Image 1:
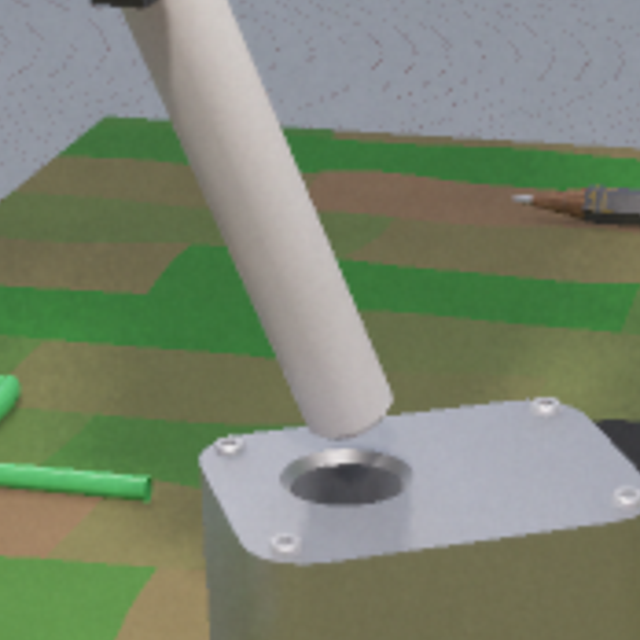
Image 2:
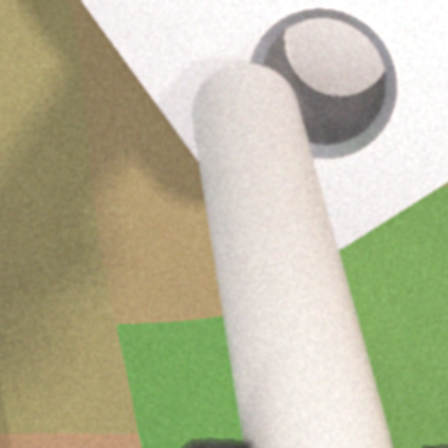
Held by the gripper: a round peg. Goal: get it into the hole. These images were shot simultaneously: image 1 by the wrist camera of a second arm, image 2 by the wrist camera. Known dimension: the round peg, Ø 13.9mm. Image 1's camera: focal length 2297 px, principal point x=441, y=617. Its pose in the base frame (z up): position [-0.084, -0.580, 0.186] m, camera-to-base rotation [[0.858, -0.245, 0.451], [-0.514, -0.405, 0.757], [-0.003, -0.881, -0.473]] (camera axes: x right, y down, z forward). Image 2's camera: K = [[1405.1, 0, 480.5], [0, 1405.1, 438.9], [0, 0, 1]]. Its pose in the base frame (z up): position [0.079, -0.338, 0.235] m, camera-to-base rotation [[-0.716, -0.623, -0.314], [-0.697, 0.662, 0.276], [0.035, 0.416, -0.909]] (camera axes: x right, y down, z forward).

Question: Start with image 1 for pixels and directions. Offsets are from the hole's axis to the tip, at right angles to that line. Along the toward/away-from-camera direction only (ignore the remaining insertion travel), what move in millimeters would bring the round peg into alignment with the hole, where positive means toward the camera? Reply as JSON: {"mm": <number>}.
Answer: {"mm": 10.3}
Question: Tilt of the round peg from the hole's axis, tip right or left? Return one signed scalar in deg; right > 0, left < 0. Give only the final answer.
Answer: 20
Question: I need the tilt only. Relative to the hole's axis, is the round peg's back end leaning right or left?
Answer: Left
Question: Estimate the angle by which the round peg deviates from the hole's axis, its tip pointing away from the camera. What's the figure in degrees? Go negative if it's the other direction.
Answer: 6
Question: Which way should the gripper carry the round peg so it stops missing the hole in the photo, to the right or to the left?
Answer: It should carry it to the left.
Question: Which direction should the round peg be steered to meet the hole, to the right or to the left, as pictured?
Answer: It should be steered to the left.
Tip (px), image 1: x=354, y=421
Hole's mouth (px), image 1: x=346, y=476
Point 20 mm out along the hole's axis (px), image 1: x=343, y=352
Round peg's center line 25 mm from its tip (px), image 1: x=294, y=282
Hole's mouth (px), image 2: x=323, y=85
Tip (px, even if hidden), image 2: x=243, y=105
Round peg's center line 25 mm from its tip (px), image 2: x=265, y=206
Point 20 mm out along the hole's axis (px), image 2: x=312, y=115
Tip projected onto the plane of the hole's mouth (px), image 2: x=247, y=98
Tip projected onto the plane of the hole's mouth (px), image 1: x=355, y=448
